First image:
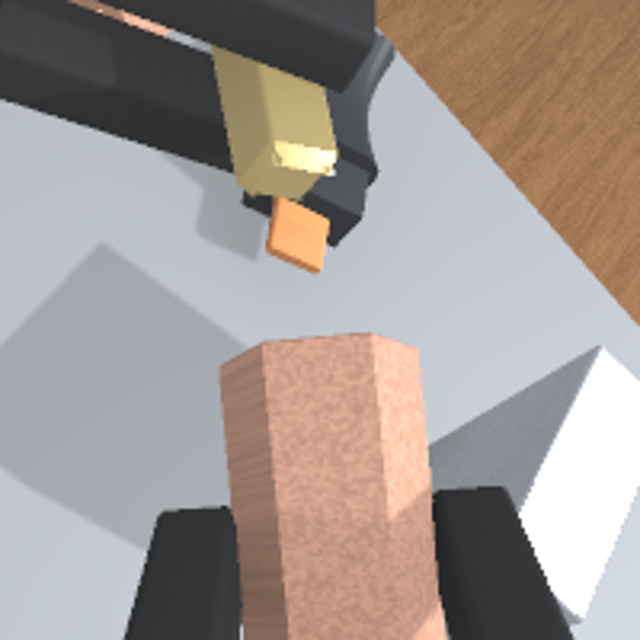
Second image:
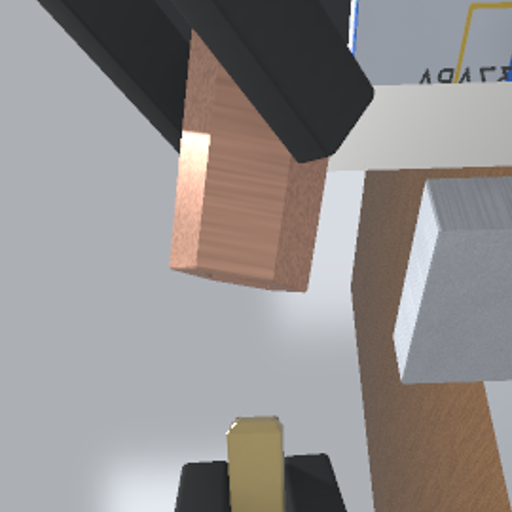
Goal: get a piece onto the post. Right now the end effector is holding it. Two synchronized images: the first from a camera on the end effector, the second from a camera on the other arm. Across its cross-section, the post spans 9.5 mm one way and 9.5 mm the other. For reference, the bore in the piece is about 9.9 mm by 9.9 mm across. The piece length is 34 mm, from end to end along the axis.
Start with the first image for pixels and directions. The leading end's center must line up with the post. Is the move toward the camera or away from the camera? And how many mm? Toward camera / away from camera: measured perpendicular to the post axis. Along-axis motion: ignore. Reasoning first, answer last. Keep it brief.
The first image: leading end at (318, 355), post at (289, 183)
The second image: leading end at (238, 281), post at (255, 419)
Let g be the gap along the axis, d the offset away from the first image's camera, and s the offset to the right in the first image
s ≈ -0.7 mm
In the first image it looks 18.6 mm out along the axis: 0.86 g + 0.52 d = 18.6
In the second image it looks -1.7 mm across the axis (right is positive): 0.87 d - 0.49 s = -1.7
Solving: g = 23.0 mm, d = -2.3 mm
Final answer: away, 2.3 mm

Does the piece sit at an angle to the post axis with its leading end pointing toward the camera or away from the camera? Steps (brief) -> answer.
If it were straight, the piece would be seen about 69° from end-on
It's seen about 78° from end-on
Its tail end leans 78 - 69 = 9° away from the camera, so its leading end points toward the camera
Final answer: toward

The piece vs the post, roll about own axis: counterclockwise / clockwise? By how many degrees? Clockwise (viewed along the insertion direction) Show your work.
Across its leading end, its midline runs from (238, 353) to (390, 358)
Matched to the post, that would run from (240, 352) to (388, 359)
So it's rolled about 3° counterclockwise
Final answer: counterclockwise, 3 deg

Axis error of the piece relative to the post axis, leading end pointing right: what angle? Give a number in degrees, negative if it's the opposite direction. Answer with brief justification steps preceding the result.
Leading end at (318, 355)
30 mm back along its center line: (343, 618)
If it were straight, that would be at (369, 613)
The difference has a component of 27.8 px left
At about 9.0 px/mm, that's 27.8 / 9.0 = 3.1 mm
Its tail end leans asin(3.1 / 30) = 6° that way, so its leading end points right
Final answer: 6
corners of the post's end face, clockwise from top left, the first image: (276, 159), (333, 170), (301, 205), (246, 196)
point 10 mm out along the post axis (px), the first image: (305, 259)
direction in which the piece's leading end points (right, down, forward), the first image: [-0.09, -1.00, 0.01]
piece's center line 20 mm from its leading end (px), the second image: (256, 144)
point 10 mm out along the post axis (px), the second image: (252, 361)
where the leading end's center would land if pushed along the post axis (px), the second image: (245, 421)
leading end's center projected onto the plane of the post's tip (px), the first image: (281, 173)

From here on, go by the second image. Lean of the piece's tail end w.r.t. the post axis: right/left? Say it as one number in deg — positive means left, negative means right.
-11

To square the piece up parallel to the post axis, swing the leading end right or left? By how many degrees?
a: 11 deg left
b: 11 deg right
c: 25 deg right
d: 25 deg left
b
